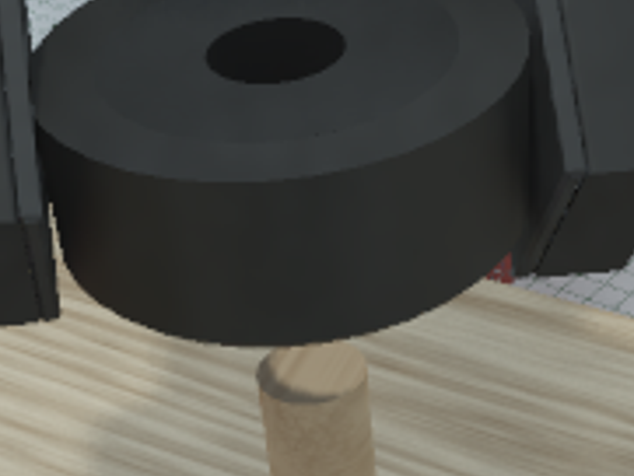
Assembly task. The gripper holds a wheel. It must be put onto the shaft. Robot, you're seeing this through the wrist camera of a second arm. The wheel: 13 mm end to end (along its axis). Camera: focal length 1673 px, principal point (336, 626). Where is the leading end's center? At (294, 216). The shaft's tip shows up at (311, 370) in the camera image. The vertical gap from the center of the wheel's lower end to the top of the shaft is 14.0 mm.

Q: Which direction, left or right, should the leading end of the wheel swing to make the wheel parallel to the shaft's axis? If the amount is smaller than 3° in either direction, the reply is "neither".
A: neither
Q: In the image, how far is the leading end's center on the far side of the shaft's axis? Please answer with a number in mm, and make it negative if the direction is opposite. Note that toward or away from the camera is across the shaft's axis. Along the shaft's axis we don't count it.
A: 0
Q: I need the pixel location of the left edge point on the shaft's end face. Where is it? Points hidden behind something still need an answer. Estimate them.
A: (256, 376)
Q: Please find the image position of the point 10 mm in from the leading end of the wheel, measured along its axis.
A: (279, 87)
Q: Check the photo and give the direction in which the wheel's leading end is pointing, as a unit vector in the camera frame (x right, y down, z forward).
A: [0.08, 0.70, 0.71]
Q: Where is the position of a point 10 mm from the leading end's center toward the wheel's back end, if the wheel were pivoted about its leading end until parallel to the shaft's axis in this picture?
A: (279, 87)
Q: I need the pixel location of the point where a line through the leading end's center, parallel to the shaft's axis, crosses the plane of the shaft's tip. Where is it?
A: (312, 372)
